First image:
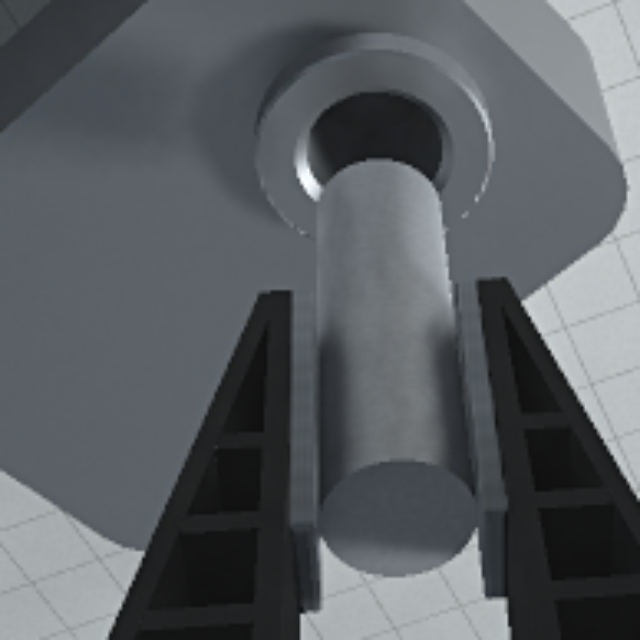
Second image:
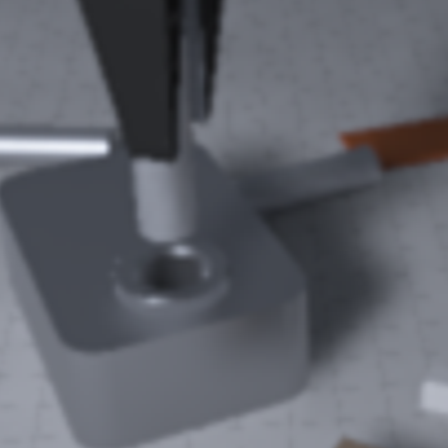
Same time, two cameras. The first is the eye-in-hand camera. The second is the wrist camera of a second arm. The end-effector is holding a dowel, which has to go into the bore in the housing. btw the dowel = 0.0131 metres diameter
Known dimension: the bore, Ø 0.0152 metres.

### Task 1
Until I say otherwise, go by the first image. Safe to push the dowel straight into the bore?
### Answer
Yes. It's lined up and straight, so push it straight in.
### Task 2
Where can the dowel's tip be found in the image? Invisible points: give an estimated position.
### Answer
x=378, y=213
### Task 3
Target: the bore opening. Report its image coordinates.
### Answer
x=375, y=157
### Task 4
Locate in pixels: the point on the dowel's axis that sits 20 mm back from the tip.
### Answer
x=386, y=325
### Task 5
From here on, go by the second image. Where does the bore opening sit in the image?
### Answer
x=172, y=267
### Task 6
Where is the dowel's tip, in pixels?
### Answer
x=168, y=225
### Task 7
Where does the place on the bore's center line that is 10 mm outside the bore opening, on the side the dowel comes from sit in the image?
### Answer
x=168, y=231
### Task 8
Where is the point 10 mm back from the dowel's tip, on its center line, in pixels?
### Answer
x=165, y=187
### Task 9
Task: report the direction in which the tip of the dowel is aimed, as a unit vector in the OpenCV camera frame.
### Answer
[0.01, 0.87, 0.50]
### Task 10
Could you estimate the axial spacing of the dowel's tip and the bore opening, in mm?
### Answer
11
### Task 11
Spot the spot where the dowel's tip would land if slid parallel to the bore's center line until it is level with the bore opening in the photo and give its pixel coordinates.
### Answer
x=172, y=267
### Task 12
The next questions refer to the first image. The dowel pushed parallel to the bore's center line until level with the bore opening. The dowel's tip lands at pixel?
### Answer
x=375, y=156
